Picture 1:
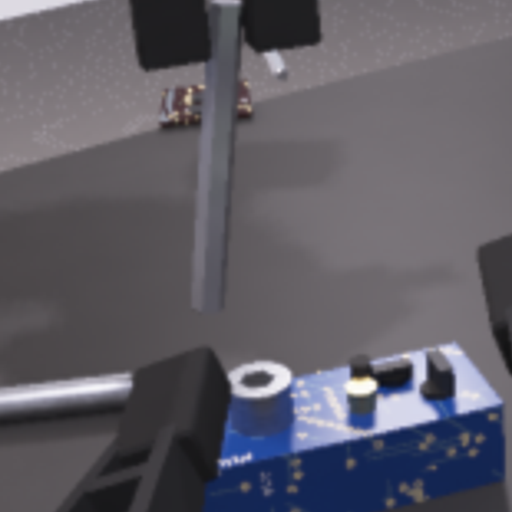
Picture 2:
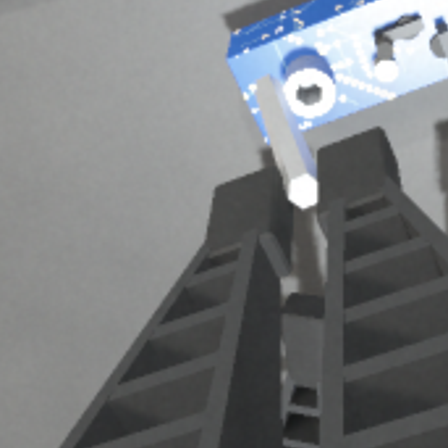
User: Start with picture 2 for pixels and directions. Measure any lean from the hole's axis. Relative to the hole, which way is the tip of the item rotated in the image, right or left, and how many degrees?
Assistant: Left, 9 degrees
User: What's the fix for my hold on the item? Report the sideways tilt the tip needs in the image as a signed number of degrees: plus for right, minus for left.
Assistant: 9°
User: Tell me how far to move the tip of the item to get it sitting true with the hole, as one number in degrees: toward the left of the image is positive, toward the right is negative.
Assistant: -9°
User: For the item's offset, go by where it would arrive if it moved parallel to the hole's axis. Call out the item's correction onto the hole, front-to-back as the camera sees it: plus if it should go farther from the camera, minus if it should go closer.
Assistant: +5.5 mm
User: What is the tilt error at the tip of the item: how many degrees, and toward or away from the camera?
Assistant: 8° away from the camera
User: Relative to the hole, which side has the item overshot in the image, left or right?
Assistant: Left
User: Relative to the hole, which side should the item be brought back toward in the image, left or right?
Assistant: Right
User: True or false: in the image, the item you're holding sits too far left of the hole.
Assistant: True
